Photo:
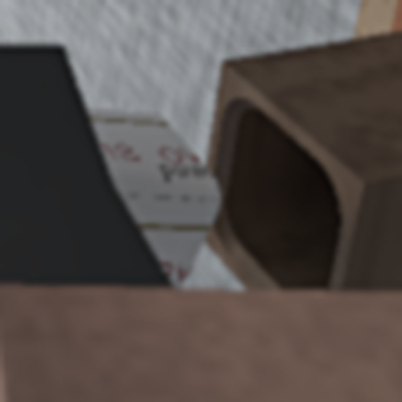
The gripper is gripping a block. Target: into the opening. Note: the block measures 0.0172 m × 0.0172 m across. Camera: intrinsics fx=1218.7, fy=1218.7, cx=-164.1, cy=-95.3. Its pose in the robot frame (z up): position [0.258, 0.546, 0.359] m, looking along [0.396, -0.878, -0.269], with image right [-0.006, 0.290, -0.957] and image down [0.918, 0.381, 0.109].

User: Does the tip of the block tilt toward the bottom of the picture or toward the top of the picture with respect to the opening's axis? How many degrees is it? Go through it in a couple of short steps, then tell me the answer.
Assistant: Tip at (161, 203)
10 mm back along its center line: (88, 201)
If it were straight, that would be at (83, 219)
The difference has a component of 16.6 px toward the top of the picture
At about 9.2 px/mm, that's 16.6 / 9.2 = 1.8 mm
Its back end leans asin(1.8 / 10) = 10° that way, so its tip points toward the bottom of the picture
Answer: 10° down
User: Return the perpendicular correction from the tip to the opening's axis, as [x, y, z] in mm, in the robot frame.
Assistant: [0.0, 4.6, 0.0]
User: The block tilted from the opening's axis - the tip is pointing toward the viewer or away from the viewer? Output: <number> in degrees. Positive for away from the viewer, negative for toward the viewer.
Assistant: 10
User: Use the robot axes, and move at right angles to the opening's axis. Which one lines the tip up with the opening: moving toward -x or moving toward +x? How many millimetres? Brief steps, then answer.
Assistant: Move toward the bottom of the picture ≈ 3.1 mm, along [0.74, 0.67, 0.00]
Move away from the viewer ≈ -3.4 mm, along [0.67, -0.74, 0.00]
x: 3.1 × 0.74 + -3.4 × 0.67 = 0.0 mm
Answer: 0.0 mm
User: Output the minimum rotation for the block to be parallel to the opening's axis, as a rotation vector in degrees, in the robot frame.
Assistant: [0, 14, 0]
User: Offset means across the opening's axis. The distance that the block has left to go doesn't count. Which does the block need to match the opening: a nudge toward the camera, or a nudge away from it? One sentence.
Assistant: It needs a nudge toward the camera.
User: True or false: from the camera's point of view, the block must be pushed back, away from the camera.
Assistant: False
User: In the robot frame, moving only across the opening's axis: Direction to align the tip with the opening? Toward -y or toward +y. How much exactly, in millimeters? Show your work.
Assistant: Move toward the bottom of the picture ≈ 3.1 mm, along [0.74, 0.67, 0.00]
Move away from the viewer ≈ -3.4 mm, along [0.67, -0.74, 0.00]
y: 3.1 × 0.67 + -3.4 × -0.74 = 4.6 mm
Answer: 4.6 mm +y
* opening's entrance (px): (270, 210)
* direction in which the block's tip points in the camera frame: [0.93, 0.12, 0.36]
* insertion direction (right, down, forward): [0.96, -0.11, 0.27]
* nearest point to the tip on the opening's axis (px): (183, 228)
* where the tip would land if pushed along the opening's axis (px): (246, 186)
